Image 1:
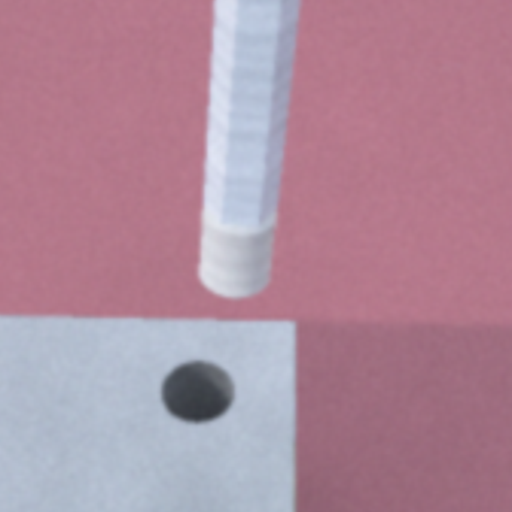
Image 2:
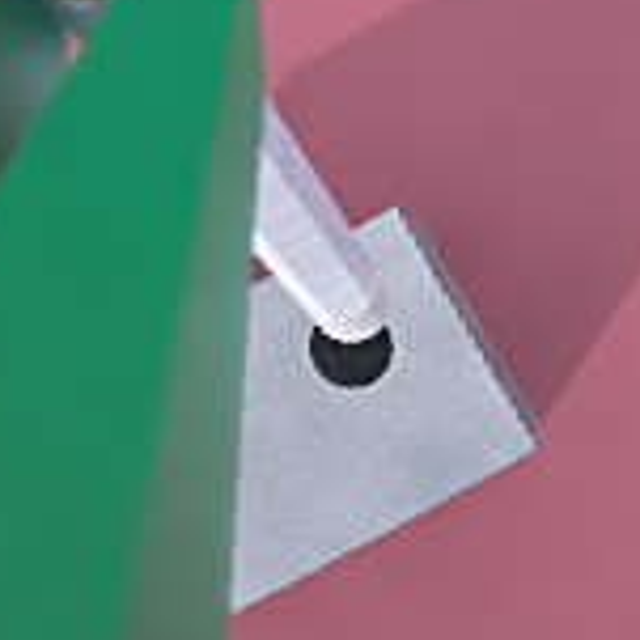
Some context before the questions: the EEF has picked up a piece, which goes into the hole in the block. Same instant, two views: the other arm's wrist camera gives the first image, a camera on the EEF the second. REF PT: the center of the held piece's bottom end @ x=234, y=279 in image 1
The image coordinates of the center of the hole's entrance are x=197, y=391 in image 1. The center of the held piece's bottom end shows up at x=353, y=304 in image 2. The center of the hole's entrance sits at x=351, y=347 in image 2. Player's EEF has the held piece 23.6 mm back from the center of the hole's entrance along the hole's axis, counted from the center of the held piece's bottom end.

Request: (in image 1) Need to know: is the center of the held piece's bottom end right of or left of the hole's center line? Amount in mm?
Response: 5.8 mm right
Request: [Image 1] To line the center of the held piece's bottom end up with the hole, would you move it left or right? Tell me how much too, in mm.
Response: 5.8 mm left
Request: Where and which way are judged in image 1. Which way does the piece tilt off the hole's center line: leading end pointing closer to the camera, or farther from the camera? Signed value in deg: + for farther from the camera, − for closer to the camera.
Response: -12.4
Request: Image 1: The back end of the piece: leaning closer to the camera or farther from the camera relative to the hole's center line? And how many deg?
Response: 12.4 degrees farther
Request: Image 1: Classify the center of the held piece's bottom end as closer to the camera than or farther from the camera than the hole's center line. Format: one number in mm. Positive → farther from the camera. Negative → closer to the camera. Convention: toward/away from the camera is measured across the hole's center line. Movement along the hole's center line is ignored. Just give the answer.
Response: 3.3
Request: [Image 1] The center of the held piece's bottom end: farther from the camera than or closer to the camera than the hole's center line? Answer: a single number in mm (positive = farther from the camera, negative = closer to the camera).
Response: 3.3
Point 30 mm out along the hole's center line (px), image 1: x=191, y=271
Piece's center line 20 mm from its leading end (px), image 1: x=244, y=159
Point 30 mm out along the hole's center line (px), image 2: x=321, y=354
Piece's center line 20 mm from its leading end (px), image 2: x=323, y=265
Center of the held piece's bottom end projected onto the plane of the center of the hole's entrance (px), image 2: x=373, y=304
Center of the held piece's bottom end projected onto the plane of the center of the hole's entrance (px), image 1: x=234, y=372
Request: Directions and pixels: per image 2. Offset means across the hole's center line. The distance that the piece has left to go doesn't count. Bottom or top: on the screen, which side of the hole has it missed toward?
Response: top
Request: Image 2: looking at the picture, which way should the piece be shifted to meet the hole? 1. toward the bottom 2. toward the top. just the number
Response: 1
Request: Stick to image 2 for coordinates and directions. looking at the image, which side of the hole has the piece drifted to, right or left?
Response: right
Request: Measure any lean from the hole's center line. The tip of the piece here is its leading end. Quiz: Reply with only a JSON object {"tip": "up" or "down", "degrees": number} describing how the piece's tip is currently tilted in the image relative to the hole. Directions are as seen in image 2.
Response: {"tip": "down", "degrees": 12.7}
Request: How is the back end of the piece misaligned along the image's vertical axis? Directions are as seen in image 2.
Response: Tilted up
